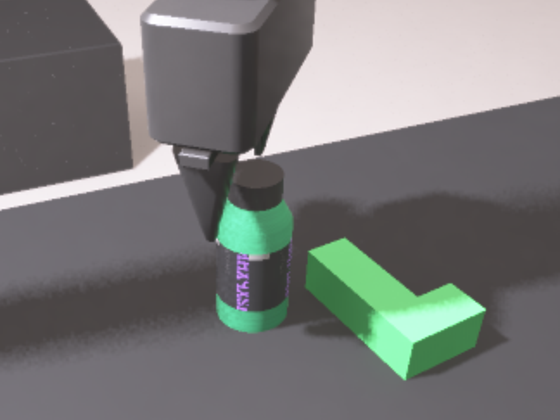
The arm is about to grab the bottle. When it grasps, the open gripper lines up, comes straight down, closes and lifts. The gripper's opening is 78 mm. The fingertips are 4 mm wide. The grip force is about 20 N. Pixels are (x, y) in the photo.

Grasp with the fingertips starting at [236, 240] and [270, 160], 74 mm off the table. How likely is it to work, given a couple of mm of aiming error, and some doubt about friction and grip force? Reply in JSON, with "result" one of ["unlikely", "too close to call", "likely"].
{"result": "likely"}
